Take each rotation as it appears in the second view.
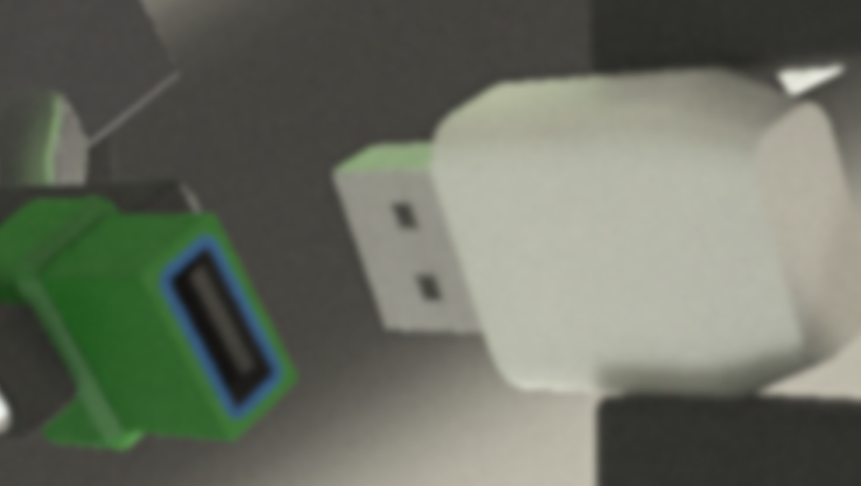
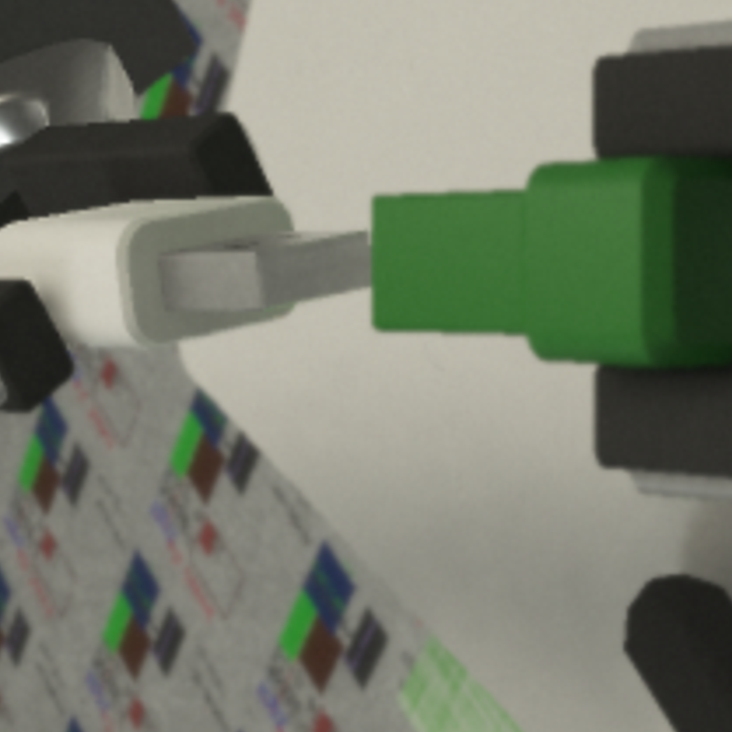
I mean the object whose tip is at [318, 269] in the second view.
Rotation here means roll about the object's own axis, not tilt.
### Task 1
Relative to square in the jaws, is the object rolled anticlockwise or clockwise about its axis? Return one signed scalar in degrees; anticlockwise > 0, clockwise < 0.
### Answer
-25
